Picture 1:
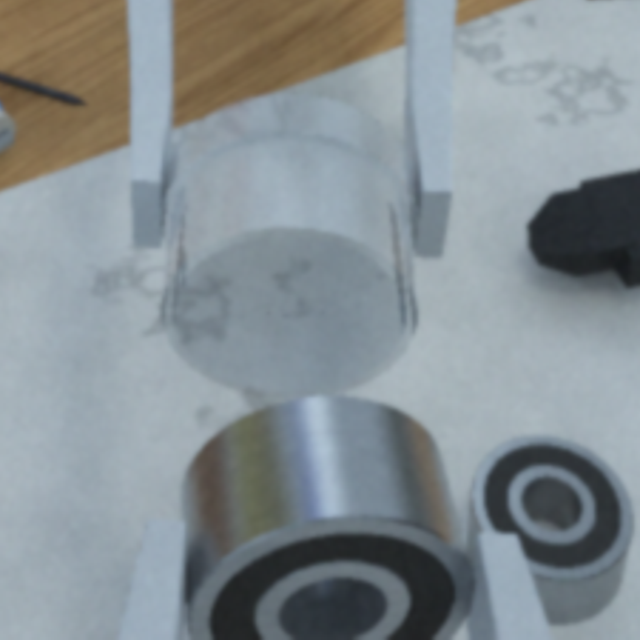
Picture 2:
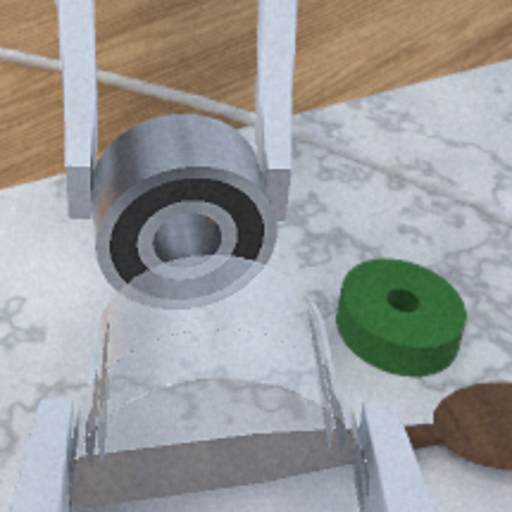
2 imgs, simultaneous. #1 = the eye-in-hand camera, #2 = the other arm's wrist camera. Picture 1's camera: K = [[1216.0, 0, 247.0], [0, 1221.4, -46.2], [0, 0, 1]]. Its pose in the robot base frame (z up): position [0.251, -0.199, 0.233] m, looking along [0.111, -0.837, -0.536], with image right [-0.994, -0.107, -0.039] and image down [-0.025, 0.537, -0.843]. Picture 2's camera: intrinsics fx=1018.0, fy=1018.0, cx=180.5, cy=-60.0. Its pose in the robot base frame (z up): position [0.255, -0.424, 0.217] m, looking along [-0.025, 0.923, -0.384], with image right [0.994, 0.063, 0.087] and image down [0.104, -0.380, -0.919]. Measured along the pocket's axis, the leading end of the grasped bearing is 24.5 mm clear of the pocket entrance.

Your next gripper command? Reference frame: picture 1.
Swing the grasped bearing's back end 7° left and 4° away from the camera, pivoting on its leading end. Move the grasped bearing 2.8 mm left. Then guide it straight in.
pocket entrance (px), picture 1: [288, 318]
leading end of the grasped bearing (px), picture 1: [312, 487]
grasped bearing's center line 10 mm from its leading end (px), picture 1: [325, 568]
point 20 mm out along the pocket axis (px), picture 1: [288, 453]
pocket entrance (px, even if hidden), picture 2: [210, 350]
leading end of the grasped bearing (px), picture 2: [187, 240]
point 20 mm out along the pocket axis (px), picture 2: [205, 260]
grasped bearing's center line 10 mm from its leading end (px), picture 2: [179, 201]
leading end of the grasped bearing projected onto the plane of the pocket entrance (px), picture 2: [191, 348]
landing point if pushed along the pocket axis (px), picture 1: [310, 317]
